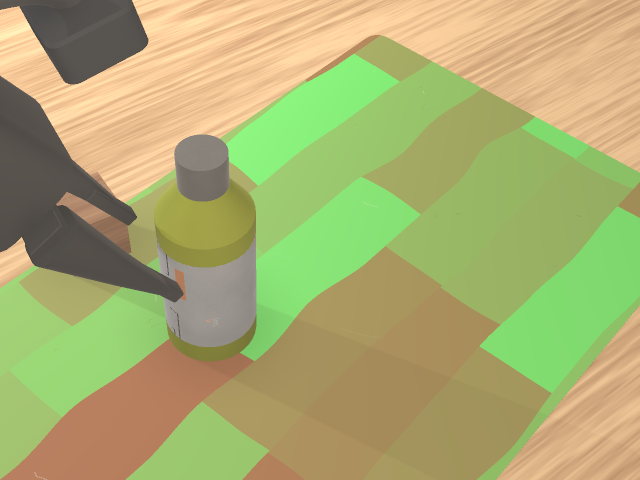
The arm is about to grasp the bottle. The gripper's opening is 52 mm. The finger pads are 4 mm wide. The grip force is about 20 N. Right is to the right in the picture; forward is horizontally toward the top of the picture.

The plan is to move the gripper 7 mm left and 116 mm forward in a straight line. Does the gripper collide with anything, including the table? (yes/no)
yes
